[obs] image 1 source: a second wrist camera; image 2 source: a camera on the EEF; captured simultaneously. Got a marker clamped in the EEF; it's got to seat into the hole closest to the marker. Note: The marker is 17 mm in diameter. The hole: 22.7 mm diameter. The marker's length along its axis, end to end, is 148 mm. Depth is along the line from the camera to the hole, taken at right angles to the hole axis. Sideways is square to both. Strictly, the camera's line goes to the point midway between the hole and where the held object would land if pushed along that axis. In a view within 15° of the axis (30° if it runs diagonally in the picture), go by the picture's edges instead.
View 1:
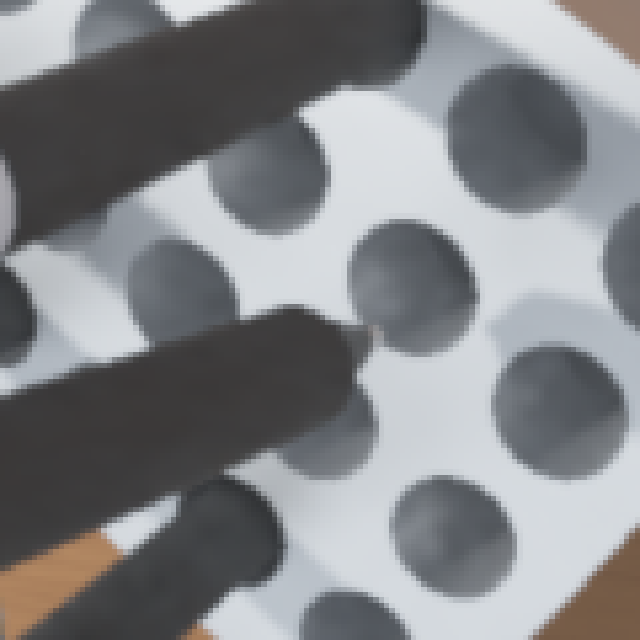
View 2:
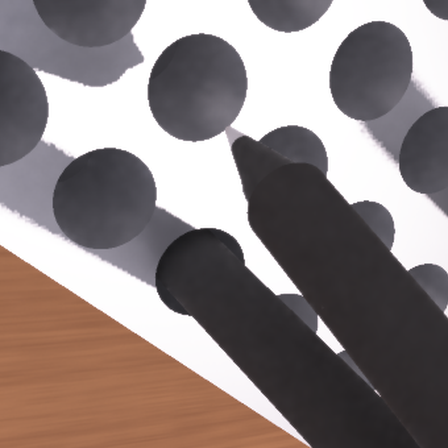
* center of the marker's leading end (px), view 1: [377, 335]
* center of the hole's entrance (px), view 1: [411, 288]
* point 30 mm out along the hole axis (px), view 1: [328, 355]
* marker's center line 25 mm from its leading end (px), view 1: [296, 368]
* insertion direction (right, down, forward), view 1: [0.62, -0.23, 0.75]
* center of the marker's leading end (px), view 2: [228, 129]
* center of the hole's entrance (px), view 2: [198, 89]
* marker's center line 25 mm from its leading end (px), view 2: [288, 202]
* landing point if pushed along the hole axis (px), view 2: [181, 90]
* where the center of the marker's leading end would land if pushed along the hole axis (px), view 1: [434, 288]
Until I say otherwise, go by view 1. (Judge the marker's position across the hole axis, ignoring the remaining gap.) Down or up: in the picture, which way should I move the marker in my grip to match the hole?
down
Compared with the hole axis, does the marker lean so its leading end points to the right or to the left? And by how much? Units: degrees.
2° right
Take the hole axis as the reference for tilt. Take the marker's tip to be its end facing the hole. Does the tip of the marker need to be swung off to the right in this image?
No.
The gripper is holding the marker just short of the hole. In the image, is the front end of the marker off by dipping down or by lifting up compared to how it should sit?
down
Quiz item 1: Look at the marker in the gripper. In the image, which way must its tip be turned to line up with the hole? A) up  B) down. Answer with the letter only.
A
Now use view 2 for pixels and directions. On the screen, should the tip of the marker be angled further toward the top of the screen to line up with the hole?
No
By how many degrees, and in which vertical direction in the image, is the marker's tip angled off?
8° up
